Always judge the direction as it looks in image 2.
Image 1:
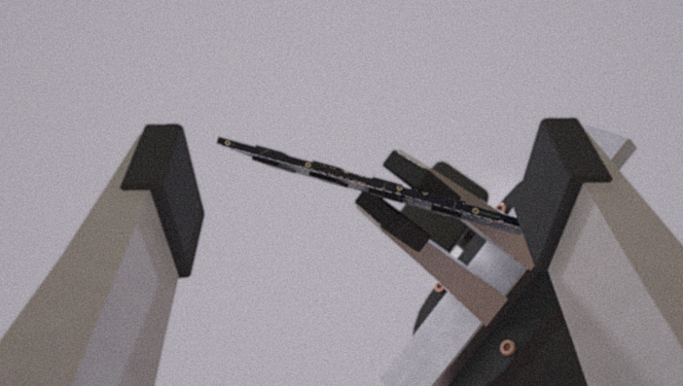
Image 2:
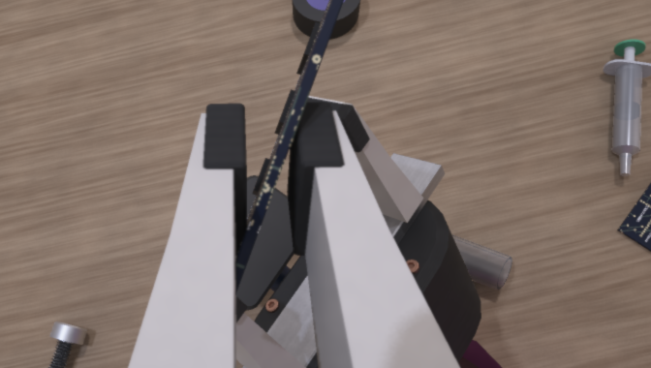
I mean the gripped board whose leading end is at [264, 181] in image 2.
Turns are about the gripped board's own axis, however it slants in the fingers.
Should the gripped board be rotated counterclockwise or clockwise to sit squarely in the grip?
Counterclockwise
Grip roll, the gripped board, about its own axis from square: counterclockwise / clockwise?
Clockwise
